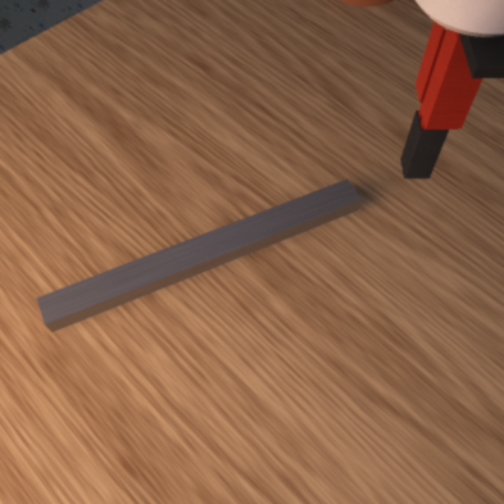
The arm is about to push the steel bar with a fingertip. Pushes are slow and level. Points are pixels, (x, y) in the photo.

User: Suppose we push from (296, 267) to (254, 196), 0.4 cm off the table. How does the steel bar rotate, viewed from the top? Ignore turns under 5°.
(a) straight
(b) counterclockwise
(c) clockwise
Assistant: b
